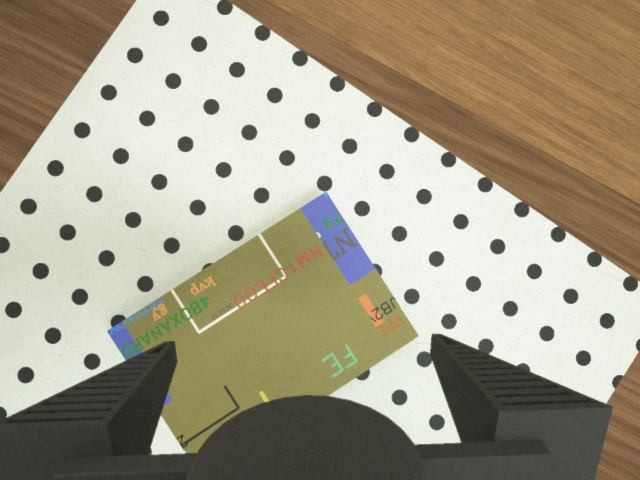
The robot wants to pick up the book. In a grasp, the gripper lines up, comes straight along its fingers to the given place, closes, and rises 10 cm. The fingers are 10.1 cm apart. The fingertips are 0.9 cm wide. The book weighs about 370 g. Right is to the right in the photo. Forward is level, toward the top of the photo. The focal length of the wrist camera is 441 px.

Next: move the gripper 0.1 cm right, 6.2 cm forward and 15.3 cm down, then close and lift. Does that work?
No

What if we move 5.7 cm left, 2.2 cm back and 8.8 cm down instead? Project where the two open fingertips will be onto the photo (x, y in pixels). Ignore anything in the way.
[120, 354] and [293, 349]

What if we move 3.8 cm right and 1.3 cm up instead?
[270, 359] and [540, 350]

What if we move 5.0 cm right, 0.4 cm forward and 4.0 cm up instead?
[304, 366] and [624, 356]

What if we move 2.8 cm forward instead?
[176, 280] and [430, 274]

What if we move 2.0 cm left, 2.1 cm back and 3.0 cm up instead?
[87, 438] and [398, 426]

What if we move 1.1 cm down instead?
[183, 345] and [423, 338]

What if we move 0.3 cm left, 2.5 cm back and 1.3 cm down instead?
[176, 403] and [414, 395]

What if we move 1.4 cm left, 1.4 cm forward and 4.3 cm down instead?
[172, 303] and [378, 298]
